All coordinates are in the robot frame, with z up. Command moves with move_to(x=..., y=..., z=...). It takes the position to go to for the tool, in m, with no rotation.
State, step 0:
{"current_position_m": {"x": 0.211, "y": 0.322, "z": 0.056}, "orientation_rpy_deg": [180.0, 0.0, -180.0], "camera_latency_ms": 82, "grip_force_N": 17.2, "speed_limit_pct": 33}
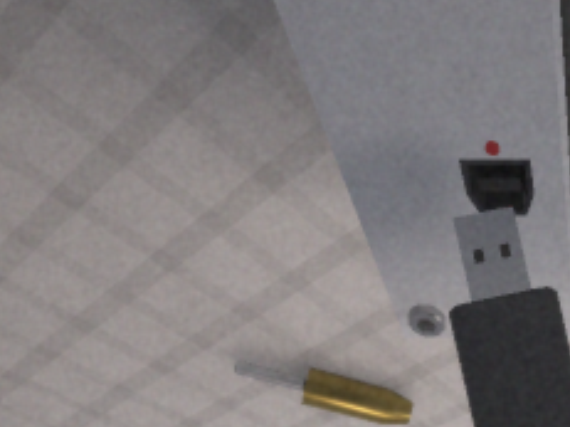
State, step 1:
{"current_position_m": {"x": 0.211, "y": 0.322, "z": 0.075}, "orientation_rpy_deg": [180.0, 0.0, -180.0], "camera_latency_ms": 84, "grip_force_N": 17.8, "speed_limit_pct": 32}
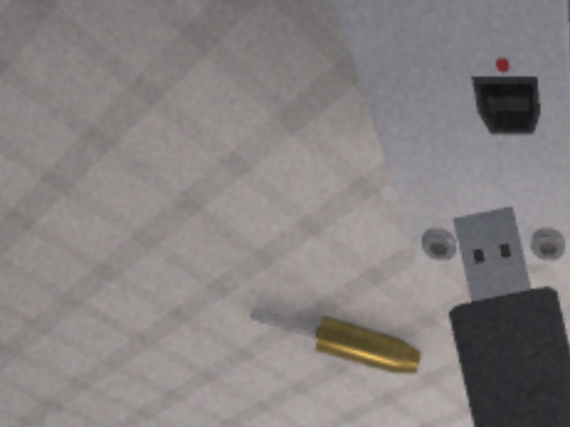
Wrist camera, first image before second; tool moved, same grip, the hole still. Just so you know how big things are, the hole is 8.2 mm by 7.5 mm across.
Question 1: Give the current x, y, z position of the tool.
{"x": 0.211, "y": 0.322, "z": 0.075}
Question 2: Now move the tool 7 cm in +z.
move_to(x=0.211, y=0.322, z=0.145)
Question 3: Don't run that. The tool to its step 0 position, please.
move_to(x=0.211, y=0.322, z=0.056)
